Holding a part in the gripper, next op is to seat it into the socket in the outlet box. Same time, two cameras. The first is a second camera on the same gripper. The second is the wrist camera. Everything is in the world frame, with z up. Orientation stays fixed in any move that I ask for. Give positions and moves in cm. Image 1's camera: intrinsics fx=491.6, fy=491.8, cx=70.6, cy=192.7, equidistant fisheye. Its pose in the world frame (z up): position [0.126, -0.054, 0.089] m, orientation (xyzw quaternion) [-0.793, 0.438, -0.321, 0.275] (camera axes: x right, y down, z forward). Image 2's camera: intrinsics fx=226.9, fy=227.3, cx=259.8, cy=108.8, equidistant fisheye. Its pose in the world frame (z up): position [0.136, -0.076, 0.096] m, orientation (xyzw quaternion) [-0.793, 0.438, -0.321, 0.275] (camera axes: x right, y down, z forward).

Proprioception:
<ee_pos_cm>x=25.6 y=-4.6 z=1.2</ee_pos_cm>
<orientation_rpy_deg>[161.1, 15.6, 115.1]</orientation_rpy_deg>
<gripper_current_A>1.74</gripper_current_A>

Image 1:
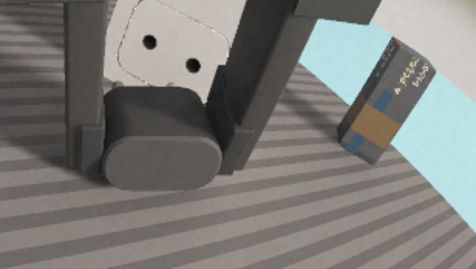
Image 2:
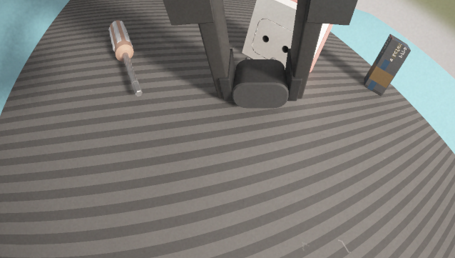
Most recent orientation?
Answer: [161.1, 15.6, 115.1]
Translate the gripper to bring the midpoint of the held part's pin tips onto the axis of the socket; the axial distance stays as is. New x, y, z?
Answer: x=25.6 y=-4.5 z=1.9
